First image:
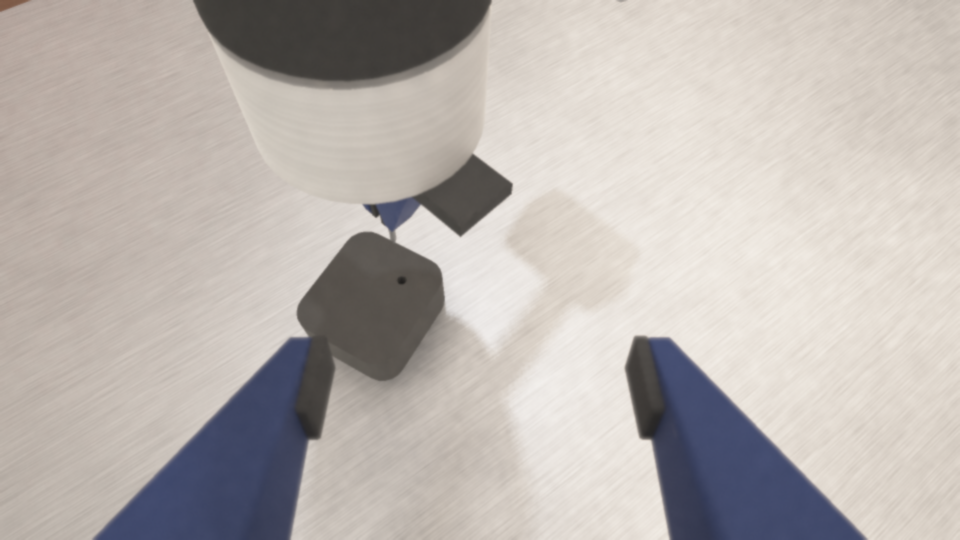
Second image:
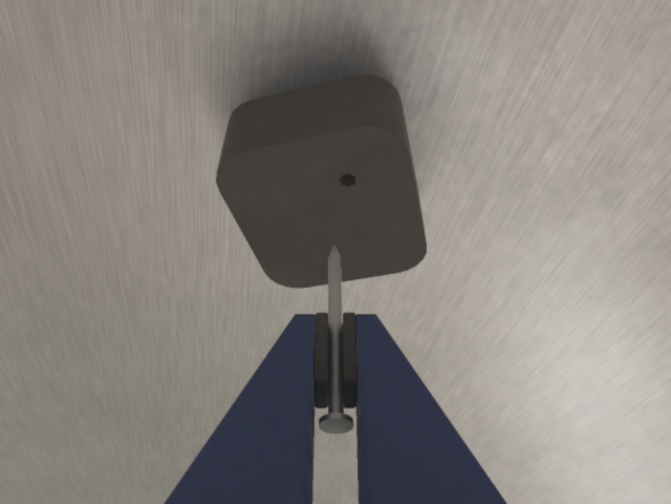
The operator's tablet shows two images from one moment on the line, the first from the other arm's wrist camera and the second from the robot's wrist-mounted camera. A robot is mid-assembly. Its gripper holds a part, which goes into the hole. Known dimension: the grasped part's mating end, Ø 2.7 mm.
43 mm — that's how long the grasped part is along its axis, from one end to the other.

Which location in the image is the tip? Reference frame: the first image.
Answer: (394, 243)

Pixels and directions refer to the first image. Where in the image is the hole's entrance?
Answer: (401, 280)

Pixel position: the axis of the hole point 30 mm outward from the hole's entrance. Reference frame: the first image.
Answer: (393, 246)

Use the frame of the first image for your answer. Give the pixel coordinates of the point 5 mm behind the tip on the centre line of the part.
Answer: (393, 237)

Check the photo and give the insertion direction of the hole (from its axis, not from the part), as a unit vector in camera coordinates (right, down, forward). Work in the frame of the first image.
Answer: [0.00, 0.48, 0.88]

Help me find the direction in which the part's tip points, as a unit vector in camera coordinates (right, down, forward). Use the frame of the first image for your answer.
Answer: [-0.02, 0.48, 0.88]

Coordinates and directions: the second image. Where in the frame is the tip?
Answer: (334, 244)

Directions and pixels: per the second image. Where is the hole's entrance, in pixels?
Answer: (347, 180)

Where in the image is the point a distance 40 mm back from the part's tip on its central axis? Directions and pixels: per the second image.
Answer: (335, 411)

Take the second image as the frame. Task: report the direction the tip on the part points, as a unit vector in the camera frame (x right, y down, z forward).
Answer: [-0.01, -0.73, 0.68]

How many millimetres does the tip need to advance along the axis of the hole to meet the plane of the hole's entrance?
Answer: 25.0 mm

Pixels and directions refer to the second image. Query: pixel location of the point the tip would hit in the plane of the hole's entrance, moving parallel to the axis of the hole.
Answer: (334, 172)

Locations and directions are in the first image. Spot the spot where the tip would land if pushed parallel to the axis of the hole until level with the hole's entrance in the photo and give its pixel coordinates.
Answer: (401, 271)

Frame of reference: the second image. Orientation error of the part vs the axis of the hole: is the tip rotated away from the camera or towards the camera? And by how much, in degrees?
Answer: Away, 1 deg

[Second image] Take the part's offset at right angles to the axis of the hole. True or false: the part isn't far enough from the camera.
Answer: True

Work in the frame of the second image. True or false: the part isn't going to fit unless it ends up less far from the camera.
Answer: False

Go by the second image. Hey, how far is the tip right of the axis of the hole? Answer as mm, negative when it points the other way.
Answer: -3.3
